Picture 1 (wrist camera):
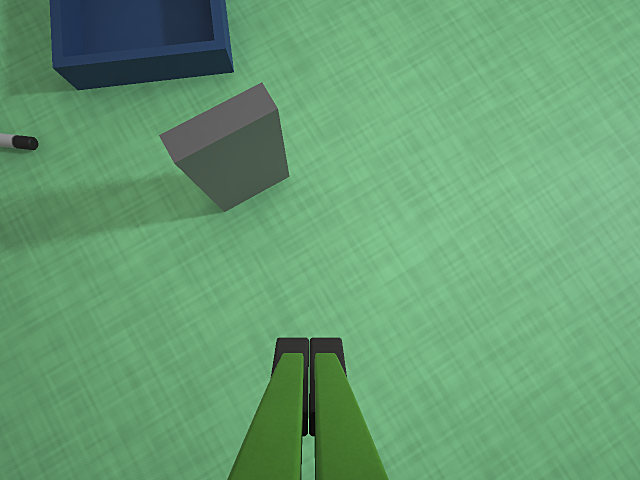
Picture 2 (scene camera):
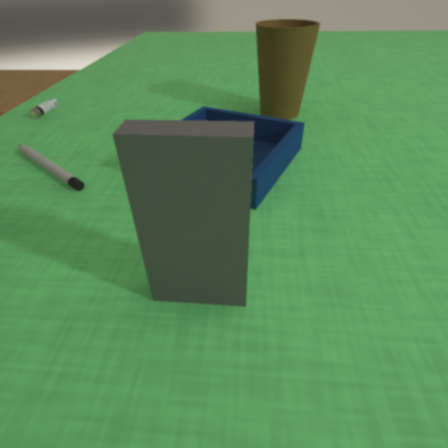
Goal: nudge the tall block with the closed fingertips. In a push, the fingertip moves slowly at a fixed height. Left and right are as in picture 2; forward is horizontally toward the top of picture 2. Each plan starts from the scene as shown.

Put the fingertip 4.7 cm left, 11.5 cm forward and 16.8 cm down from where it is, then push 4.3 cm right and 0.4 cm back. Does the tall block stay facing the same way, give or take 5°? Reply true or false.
true

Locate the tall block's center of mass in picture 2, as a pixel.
[194, 226]

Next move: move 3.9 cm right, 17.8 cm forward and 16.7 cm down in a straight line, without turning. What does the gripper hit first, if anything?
The tall block
